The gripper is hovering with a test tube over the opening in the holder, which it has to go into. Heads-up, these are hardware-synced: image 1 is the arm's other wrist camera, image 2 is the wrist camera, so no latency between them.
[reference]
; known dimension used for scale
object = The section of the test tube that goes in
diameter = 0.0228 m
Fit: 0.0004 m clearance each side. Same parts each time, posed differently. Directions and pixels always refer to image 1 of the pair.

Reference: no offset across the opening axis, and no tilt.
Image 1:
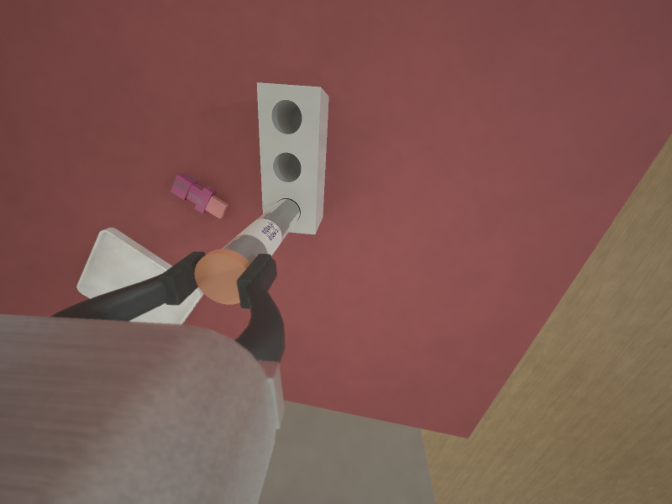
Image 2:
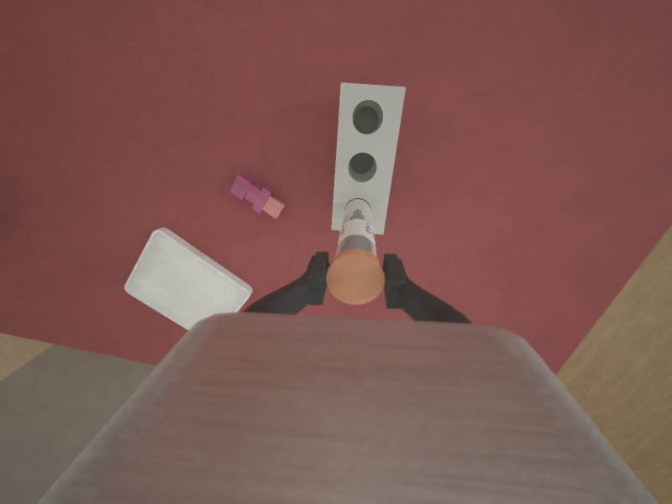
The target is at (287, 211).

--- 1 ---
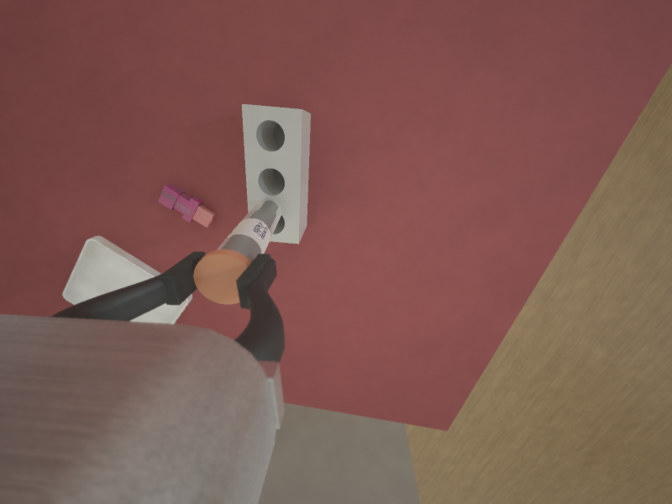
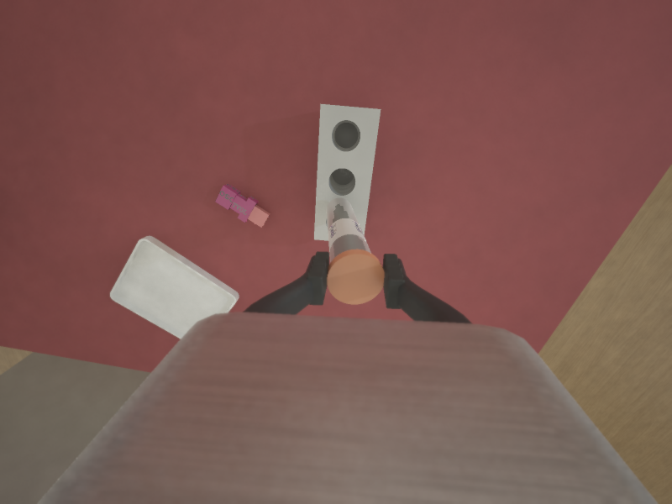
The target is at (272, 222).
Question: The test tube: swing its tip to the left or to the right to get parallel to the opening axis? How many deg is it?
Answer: Right, 5.3°

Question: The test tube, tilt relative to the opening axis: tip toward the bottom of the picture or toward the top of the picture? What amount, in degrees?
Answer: Up, 0.4°
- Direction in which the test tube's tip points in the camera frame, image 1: [-0.05, -0.43, 0.90]
